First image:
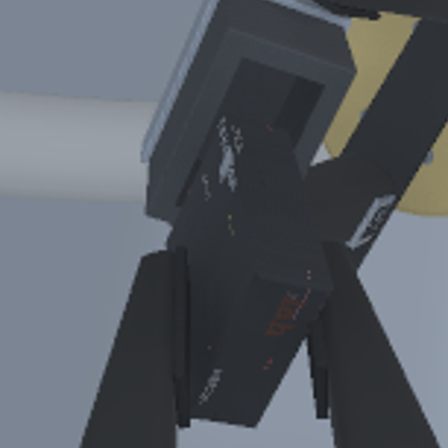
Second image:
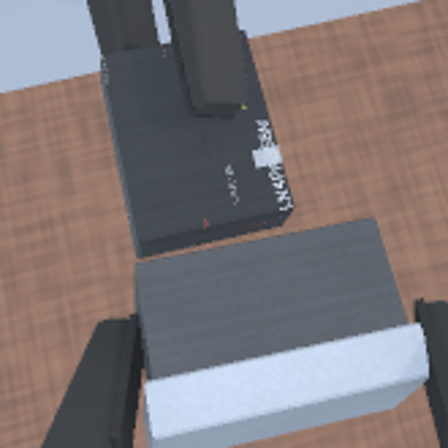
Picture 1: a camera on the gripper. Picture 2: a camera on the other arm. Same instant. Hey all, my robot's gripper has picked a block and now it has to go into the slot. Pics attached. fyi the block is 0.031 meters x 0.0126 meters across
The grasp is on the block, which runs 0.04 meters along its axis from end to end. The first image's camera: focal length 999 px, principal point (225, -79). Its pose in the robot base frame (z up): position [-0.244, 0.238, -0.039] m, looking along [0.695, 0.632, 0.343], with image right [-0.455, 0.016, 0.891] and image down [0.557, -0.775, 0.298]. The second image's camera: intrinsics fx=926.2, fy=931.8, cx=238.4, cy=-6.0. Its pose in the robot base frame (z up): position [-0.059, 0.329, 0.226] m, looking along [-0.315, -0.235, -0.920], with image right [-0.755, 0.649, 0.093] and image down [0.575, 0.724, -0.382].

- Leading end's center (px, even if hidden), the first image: (225, 184)
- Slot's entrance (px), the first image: (248, 146)
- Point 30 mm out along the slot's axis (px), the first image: (257, 247)
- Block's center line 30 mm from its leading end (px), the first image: (247, 307)
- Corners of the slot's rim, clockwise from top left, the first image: (242, 56), (325, 85), (254, 230), (174, 205)
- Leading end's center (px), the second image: (215, 235)
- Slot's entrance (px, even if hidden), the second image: (250, 262)
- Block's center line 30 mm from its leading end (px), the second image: (181, 94)
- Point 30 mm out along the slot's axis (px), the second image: (217, 120)
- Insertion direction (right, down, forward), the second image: [0.22, 0.82, -0.53]
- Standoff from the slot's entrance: 7.3 mm
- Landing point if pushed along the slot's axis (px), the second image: (223, 272)
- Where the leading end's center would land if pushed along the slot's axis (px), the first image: (223, 162)
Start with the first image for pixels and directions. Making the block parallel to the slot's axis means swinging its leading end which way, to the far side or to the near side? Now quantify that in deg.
Far side, 5.0°
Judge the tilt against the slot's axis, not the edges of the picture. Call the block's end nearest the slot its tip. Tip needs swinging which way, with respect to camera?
Away from the camera.
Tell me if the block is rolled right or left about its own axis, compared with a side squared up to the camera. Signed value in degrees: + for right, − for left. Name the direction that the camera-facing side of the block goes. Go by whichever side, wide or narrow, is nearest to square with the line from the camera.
29.5
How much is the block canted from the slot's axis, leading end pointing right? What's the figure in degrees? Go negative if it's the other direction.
-5.0
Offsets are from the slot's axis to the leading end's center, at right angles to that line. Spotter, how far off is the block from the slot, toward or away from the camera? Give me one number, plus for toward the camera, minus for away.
-3.2 mm
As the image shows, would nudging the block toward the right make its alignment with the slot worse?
No
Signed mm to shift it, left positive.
-5.0 mm
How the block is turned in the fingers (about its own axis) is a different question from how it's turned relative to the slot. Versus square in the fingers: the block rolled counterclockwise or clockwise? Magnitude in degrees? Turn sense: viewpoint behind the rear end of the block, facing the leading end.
Clockwise, 24.6°
